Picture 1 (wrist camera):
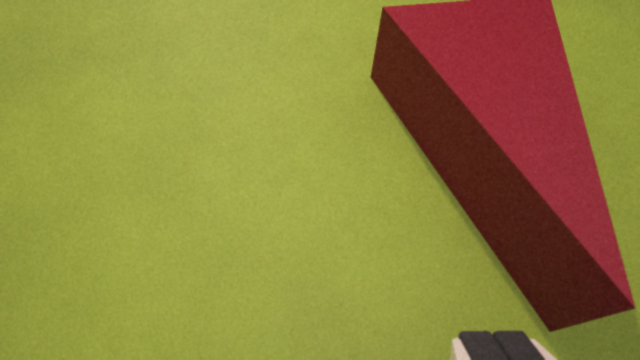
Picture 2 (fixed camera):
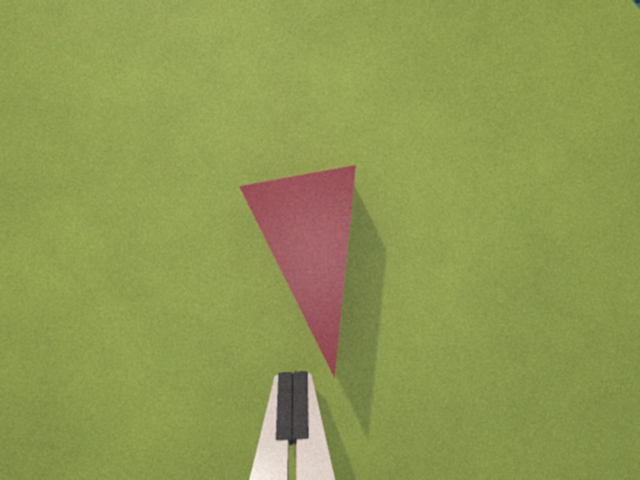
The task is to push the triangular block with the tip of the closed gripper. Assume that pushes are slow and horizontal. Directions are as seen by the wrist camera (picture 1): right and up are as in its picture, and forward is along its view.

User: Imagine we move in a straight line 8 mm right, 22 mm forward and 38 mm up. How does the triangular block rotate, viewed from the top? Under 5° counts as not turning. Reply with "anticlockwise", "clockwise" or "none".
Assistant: anticlockwise
